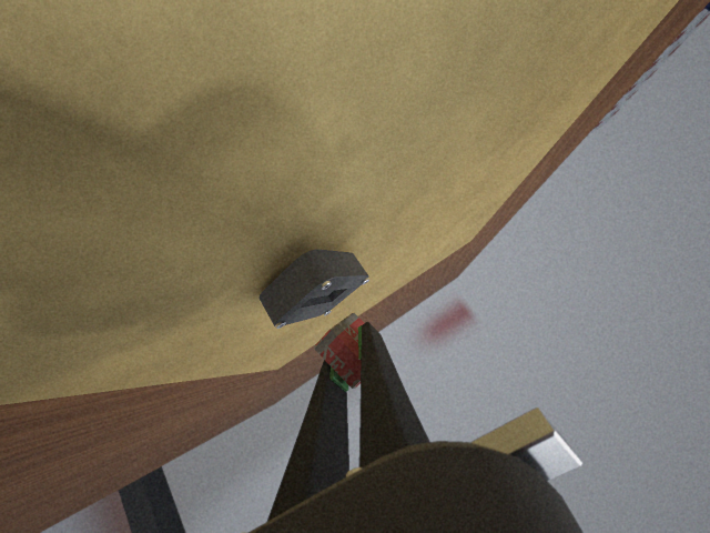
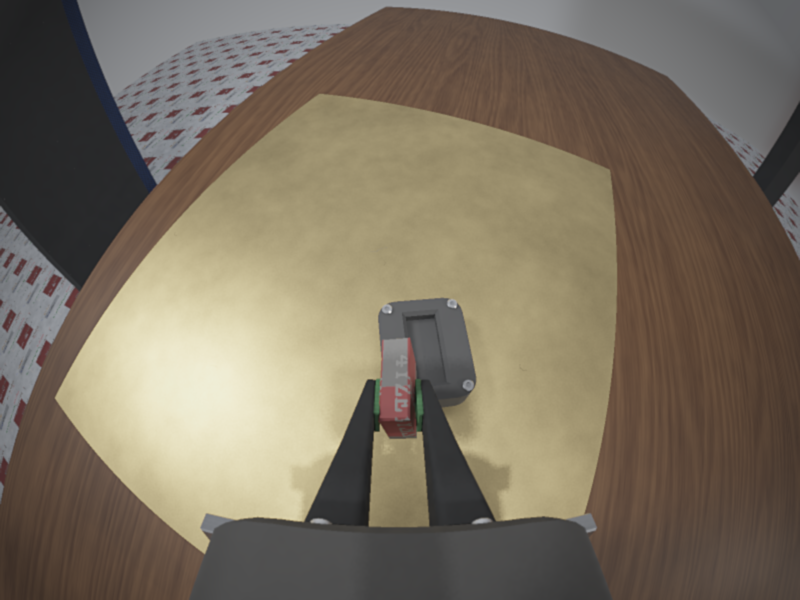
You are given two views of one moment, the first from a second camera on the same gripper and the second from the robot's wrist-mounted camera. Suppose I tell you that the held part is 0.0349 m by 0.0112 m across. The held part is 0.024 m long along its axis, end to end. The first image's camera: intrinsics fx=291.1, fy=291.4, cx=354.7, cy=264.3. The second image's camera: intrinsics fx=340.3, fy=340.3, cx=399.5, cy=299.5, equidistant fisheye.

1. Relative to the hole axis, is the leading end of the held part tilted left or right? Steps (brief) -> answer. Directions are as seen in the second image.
Leading end at x=403, y=401
20 mm back along its center line: x=396, y=380
If it were straight, that would be at x=405, y=388
The difference has a component of 10.3 px left
At about 2.64 px/mm, that's 10.3 / 2.64 = 3.9 mm
Its tail end leans asin(3.9 / 20) = 11° that way, so its leading end points right
So: Right
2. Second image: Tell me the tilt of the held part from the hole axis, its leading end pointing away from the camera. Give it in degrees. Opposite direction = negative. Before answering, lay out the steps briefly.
Leading end at x=403, y=401
20 mm back along its center line: x=396, y=380
If it were straight, that would be at x=405, y=388
The difference has a component of 6.2 px away from the camera
At about 2.5 px/mm, that's 6.2 / 2.5 = 2.5 mm
Its tail end leans asin(2.5 / 20) = 7° that way, so its leading end points toward the camera
So: -7
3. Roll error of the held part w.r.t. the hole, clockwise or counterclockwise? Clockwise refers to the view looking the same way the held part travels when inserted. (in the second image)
Clockwise
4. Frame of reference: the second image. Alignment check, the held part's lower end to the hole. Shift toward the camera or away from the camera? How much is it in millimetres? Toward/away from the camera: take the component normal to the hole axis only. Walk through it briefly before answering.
The second image: leading end at x=403, y=401, hole at x=425, y=346
The first image: leading end at x=335, y=327, hole at x=326, y=299
Let g be the gap along the axis, d the offset away from the second image's camera, and s the offset to the right in the second image
s ≈ -5.7 mm
In the second image it looks -25.1 mm out along the axis: 0.41 g + 0.91 d + 0.03 s = -25.1
In the first image it looks 13.2 mm out along the axis: 0.97 g + 0.23 d + 0.05 s = 13.2
Solving: g = 22.8 mm, d = -37.7 mm
So: Away, 37.7 mm
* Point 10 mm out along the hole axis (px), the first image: x=334, y=313
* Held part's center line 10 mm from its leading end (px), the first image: x=350, y=343
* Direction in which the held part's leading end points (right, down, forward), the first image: [-0.72, -0.68, 0.17]
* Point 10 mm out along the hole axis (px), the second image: x=427, y=338
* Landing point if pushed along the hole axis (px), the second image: x=402, y=412
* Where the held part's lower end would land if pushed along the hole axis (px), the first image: x=310, y=287
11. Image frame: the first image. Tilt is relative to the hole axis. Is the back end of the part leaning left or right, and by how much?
Right, 13°
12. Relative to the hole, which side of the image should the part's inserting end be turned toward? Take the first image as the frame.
Right
